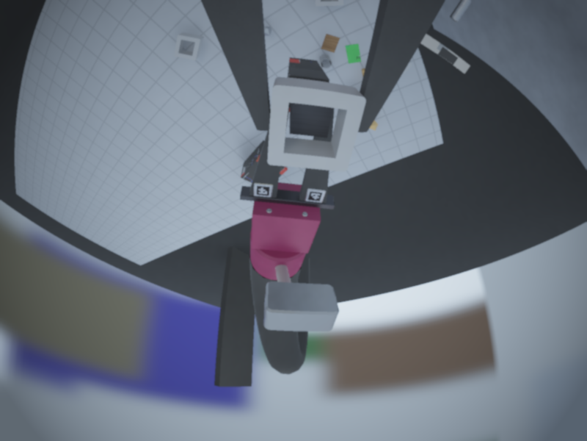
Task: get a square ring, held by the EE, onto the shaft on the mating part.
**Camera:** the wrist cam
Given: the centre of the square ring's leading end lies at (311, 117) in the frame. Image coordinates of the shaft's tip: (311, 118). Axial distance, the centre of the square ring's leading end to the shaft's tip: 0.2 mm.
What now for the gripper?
It's lined up and straight, so slide it straight on.
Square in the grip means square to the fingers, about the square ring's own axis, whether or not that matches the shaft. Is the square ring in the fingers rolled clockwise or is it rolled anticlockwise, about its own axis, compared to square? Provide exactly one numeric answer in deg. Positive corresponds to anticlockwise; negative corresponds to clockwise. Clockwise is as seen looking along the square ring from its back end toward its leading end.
-6
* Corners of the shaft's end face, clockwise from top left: (293, 97), (334, 102), (327, 138), (289, 133)
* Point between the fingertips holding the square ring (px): (312, 126)
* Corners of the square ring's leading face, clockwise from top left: (275, 76), (357, 87), (341, 155), (269, 147)
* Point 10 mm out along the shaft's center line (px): (312, 125)
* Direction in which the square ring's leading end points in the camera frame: [-0.01, -0.71, 0.70]
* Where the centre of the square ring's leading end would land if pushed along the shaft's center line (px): (311, 117)
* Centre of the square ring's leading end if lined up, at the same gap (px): (311, 118)
